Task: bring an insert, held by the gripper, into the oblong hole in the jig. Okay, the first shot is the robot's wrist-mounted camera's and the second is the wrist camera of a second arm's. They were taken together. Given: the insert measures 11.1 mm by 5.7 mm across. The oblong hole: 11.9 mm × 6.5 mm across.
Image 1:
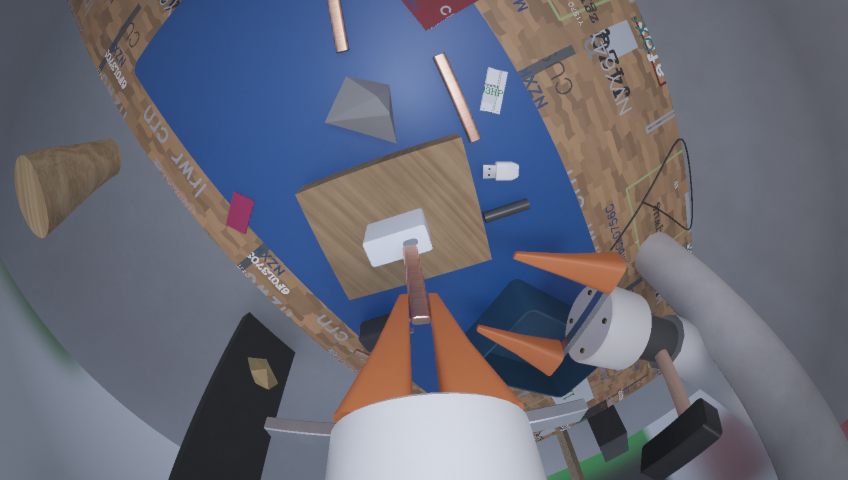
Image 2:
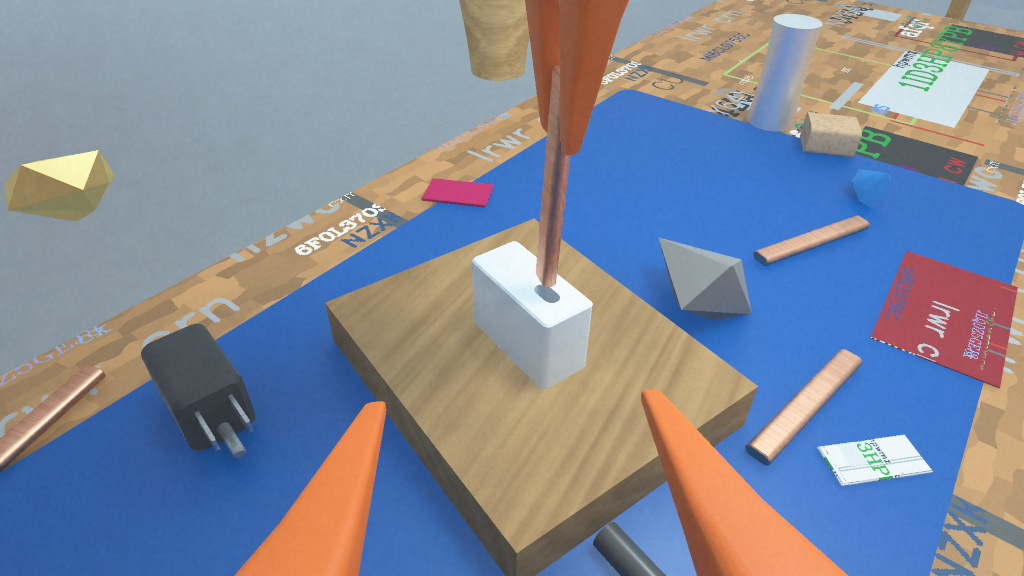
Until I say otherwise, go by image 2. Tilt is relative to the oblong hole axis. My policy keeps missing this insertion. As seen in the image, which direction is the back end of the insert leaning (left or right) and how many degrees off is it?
Right, 2 degrees
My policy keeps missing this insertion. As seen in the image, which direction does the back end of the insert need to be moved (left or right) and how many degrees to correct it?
Left, 2 degrees
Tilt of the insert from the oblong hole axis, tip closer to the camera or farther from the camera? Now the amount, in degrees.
2° farther
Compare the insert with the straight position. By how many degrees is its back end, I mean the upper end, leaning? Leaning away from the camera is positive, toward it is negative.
-2°
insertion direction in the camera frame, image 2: [-0.01, 0.78, 0.63]
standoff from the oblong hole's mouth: 7.1 mm
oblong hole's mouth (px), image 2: (547, 293)
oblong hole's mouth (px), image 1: (410, 243)
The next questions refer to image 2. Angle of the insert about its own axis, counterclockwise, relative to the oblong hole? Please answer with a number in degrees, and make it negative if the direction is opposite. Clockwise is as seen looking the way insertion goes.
-17
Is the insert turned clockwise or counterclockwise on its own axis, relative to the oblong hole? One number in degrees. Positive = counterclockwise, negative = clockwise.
-17
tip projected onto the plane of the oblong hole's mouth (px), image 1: (409, 243)
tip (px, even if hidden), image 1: (410, 248)
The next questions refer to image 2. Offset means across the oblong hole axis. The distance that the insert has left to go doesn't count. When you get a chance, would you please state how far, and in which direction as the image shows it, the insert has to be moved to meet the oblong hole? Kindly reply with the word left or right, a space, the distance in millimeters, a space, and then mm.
right 0.8 mm
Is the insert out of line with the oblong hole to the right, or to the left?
left
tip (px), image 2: (545, 278)
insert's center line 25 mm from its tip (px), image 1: (412, 266)
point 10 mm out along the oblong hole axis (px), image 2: (548, 272)
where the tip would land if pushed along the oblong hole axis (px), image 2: (544, 293)
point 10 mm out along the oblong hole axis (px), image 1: (410, 249)
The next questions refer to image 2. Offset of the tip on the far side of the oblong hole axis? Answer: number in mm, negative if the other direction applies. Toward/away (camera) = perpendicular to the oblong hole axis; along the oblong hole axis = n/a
0.2
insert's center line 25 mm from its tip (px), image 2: (551, 223)
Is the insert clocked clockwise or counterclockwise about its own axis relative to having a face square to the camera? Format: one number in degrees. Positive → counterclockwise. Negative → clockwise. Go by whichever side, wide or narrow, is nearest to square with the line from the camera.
25
